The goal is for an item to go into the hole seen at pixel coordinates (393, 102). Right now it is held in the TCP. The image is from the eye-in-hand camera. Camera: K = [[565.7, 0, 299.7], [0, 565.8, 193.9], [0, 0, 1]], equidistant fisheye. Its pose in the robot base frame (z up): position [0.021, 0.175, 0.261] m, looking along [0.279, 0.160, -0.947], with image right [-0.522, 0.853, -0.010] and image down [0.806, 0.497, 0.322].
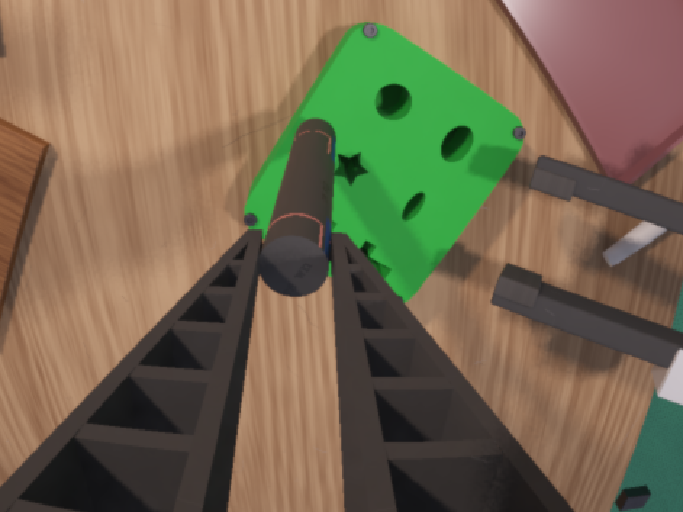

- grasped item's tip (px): (315, 137)
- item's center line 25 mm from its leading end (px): (311, 159)
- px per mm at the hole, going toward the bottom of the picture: 2.4
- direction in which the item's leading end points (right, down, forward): [0.07, -0.38, 0.92]

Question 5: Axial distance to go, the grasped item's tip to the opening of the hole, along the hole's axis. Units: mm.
Hard to tell when looking along the axis: probably 3 to 28 mm. A side view would settle it.
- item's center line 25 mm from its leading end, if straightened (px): (316, 154)

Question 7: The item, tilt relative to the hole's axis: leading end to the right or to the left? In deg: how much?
4° right

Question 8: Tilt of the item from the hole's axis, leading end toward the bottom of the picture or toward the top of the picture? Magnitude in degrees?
4° up

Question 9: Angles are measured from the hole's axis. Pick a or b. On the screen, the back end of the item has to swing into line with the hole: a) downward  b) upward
b

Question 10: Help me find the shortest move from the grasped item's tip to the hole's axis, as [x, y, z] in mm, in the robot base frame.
[-26.0, 22.6, 0.0]

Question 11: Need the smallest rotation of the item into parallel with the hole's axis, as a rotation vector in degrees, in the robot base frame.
[-1, -5, 0]

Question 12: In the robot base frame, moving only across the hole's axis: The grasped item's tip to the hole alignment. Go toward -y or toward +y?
+y

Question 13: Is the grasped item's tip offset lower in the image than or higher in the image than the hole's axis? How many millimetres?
10.3 mm lower

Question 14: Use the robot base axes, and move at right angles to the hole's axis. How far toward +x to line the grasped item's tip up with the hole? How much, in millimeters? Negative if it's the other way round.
-26.0
